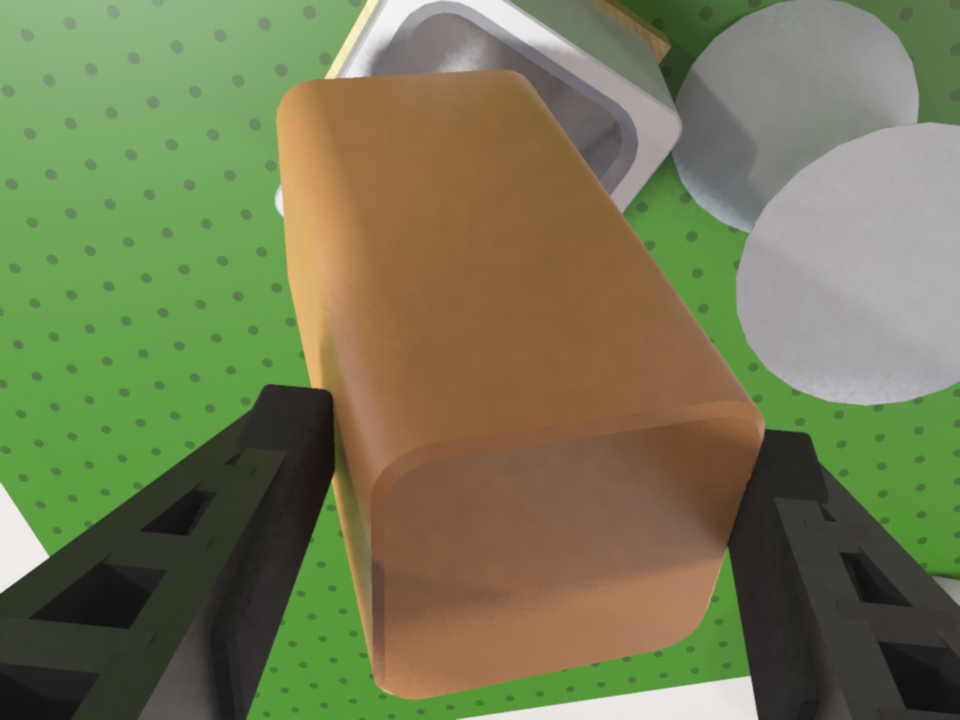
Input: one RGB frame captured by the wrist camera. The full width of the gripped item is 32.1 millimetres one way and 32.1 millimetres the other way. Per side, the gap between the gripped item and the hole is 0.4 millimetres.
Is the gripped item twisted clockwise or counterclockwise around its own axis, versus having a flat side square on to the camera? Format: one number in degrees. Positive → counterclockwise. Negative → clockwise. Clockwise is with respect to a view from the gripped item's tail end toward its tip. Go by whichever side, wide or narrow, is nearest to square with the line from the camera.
-20
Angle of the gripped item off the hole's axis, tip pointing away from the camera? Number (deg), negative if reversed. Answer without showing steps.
-5
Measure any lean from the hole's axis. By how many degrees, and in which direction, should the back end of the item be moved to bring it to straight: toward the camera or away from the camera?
5°, toward the camera
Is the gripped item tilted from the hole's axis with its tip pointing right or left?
left
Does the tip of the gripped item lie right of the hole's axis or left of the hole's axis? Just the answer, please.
left
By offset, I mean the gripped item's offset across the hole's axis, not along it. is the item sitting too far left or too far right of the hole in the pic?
too far left
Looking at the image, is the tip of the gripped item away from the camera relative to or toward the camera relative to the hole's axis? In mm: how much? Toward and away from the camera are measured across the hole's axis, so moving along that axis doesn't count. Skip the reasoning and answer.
0.4 mm toward
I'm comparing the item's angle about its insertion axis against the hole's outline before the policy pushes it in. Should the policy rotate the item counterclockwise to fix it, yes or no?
No.
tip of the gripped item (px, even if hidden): [407, 189]
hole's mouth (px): [473, 168]
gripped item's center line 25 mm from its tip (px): [454, 302]
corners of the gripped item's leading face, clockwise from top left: [280, 85], [530, 71], [510, 274], [295, 297]
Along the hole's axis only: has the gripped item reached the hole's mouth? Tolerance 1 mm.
no
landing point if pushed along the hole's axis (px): [415, 155]
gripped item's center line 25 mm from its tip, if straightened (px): [387, 281]
